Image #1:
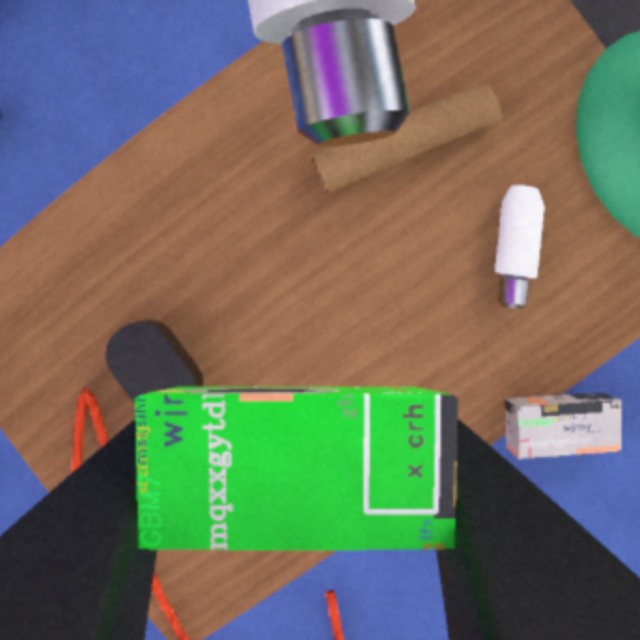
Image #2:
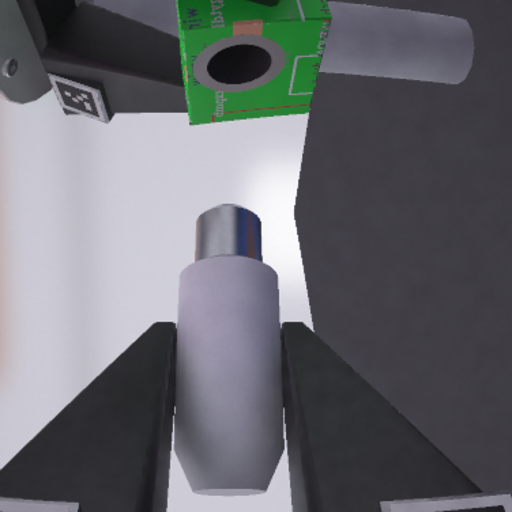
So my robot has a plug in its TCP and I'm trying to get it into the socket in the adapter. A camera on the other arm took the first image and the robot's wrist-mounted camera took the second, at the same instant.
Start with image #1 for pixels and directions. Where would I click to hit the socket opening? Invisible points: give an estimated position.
(259, 390)
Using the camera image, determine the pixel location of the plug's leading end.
(356, 138)
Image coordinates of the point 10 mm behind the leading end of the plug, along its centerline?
(341, 53)
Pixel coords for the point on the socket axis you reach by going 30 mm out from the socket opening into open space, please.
(260, 138)
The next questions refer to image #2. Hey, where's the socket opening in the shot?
(239, 65)
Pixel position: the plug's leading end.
(228, 216)
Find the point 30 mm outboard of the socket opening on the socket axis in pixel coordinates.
(265, 196)
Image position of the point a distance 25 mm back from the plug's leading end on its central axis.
(228, 336)
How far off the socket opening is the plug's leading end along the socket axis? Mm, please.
28.2 mm
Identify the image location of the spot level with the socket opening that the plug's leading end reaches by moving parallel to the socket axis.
(209, 99)
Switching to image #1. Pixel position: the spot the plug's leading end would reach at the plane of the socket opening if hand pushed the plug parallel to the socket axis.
(357, 392)
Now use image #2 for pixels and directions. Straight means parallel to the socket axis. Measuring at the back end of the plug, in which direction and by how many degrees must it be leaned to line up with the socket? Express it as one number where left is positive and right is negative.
-7°
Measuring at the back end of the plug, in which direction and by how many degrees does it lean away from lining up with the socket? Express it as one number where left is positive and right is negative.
+7°
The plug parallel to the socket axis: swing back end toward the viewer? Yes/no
no
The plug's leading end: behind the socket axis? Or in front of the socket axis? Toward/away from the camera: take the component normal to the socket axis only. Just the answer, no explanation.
behind
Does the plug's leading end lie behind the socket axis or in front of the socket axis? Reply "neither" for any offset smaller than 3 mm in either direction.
behind
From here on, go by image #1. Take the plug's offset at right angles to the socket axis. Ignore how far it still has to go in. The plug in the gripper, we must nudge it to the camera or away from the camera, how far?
Away from the camera, 5.9 mm.
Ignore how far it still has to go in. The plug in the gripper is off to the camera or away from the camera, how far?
To the camera, 5.9 mm.
